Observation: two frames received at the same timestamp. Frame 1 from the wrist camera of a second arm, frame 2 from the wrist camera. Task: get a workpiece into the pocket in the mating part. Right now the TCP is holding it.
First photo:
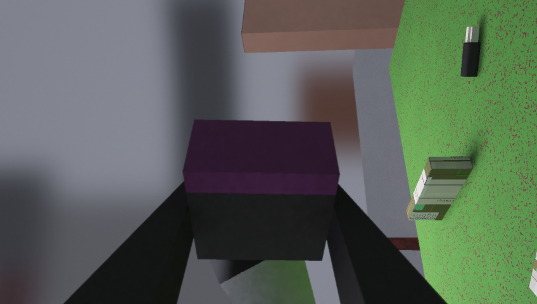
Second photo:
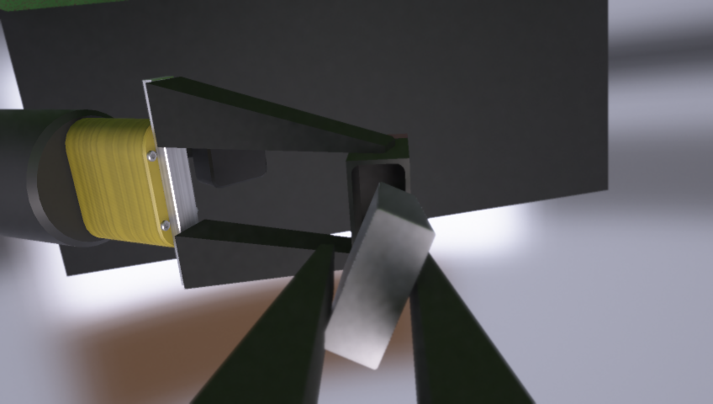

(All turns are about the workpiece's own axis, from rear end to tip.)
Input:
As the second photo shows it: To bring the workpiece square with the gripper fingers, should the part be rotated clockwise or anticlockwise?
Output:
anticlockwise

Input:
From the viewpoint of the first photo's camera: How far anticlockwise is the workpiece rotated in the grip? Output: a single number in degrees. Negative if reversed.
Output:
21

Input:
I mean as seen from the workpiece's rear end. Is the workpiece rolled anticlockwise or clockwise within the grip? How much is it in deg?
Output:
21° clockwise

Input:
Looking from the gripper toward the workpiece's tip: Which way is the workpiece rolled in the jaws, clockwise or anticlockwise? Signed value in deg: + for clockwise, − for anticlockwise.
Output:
21
